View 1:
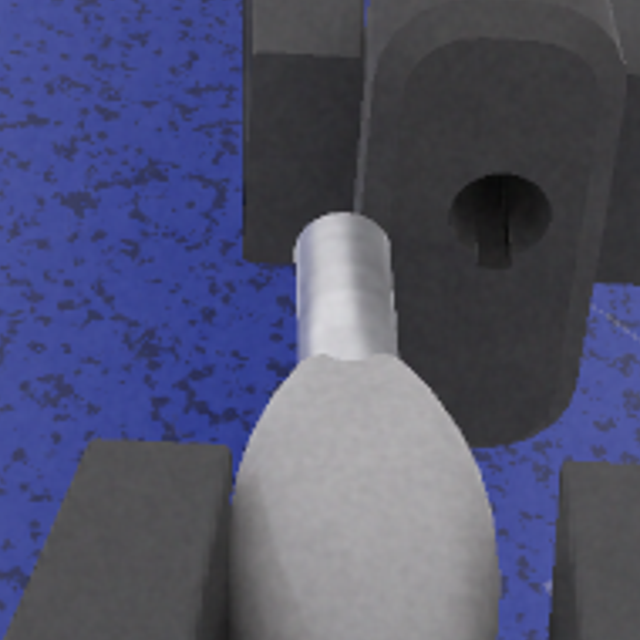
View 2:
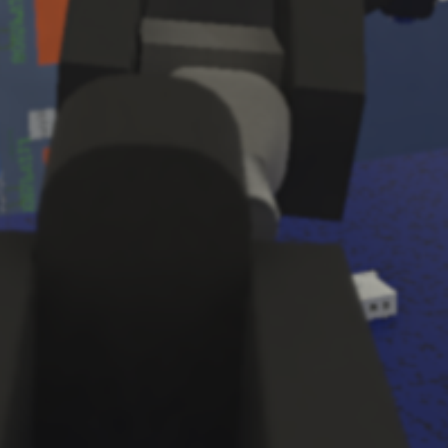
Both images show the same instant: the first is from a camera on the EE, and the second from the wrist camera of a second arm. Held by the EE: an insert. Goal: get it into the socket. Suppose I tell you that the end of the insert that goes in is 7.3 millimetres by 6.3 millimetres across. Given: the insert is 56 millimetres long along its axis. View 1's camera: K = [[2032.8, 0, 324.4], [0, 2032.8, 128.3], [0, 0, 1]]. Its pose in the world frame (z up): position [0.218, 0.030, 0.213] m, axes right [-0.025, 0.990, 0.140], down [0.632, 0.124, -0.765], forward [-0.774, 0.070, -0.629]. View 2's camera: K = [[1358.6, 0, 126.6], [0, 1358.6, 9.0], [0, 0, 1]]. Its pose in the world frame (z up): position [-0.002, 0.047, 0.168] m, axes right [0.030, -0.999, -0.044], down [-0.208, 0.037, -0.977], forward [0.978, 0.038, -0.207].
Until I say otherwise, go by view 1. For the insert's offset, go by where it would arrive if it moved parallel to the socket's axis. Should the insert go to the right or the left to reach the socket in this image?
The right

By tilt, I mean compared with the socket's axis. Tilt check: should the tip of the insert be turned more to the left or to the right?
right

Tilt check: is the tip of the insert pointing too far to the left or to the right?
left

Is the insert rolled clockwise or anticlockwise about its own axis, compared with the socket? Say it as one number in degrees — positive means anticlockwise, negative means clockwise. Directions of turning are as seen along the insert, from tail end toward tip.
3

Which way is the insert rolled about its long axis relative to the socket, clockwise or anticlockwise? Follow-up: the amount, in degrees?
3° anticlockwise

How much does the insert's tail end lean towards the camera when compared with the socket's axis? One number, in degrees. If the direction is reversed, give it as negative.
-7

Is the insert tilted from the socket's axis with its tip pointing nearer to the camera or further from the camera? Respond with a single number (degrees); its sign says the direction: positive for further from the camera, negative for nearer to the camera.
-7
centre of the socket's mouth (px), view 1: [500, 215]
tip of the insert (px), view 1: [342, 246]
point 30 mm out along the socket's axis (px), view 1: [536, 524]
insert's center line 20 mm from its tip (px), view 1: [355, 472]
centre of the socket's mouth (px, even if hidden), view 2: [132, 225]
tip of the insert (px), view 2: [246, 225]
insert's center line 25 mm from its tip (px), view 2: [222, 139]
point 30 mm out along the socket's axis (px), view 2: [138, 97]
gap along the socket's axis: 0.0030 m
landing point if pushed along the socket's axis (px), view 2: [248, 241]
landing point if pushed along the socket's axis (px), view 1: [342, 220]
